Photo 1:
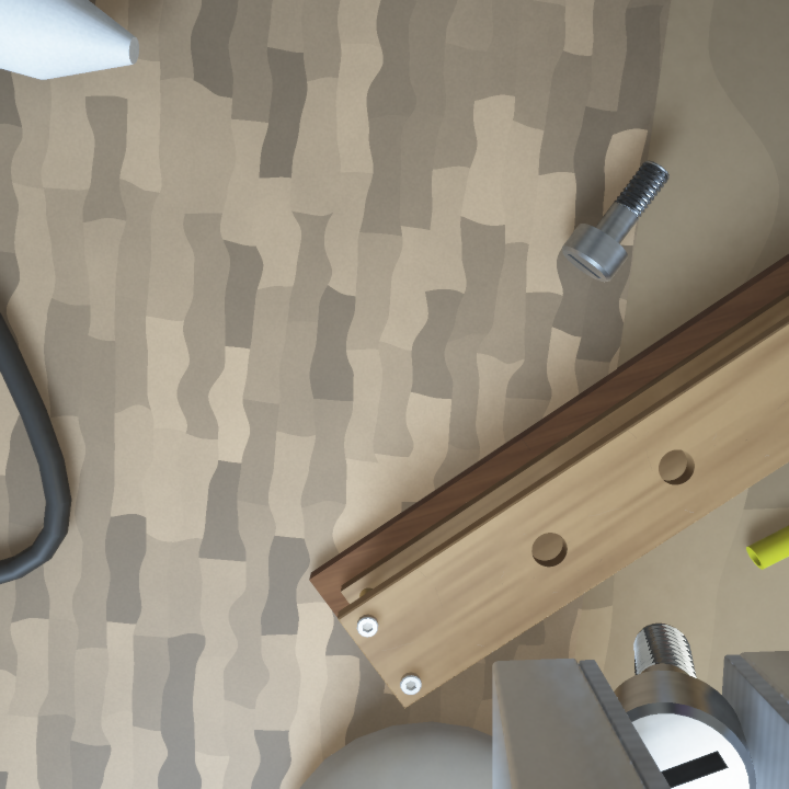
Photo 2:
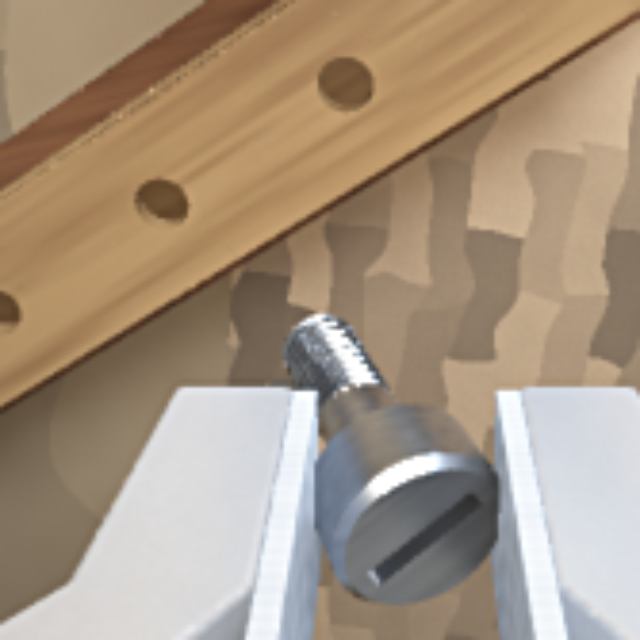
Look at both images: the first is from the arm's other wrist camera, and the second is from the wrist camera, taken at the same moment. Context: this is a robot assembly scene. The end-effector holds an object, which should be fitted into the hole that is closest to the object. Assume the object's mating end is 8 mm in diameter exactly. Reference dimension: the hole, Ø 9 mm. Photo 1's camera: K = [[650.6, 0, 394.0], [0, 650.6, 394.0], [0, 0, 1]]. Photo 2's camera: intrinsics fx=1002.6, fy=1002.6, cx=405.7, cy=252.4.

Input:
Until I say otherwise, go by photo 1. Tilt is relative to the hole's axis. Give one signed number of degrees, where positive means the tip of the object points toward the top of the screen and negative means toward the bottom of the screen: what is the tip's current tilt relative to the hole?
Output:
-3
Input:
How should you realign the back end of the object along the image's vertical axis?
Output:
Tilt it down
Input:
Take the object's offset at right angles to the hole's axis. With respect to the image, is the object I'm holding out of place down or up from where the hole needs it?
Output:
up
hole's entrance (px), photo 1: [549, 549]
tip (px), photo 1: [661, 647]
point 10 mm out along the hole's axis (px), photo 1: [560, 566]
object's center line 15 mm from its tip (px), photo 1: [668, 701]
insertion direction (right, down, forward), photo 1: [-0.03, -0.15, 0.99]
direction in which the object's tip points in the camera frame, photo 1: [0.33, -0.09, 0.94]
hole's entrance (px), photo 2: [345, 84]
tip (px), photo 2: [318, 346]
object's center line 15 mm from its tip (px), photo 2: [364, 429]
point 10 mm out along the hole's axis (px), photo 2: [342, 101]
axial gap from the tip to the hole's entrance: 64.8 mm
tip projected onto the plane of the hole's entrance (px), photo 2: [350, 150]
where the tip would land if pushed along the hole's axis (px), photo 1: [548, 507]
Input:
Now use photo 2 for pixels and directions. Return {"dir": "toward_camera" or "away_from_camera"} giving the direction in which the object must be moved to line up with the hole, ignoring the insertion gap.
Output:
{"dir": "toward_camera"}
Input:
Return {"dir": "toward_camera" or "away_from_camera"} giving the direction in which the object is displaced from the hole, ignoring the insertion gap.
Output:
{"dir": "away_from_camera"}
